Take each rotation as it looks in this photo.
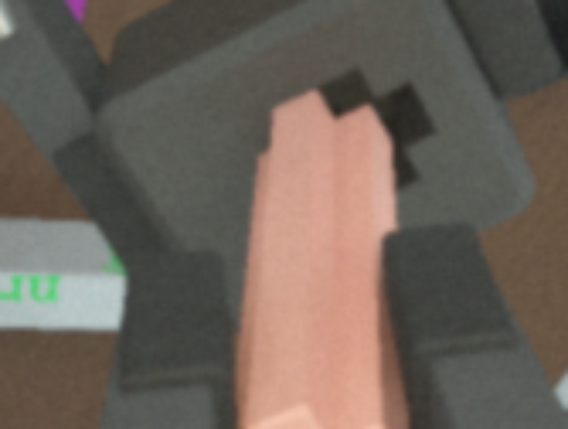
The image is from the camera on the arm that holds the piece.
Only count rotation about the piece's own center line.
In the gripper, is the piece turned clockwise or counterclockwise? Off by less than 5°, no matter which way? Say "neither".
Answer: counterclockwise
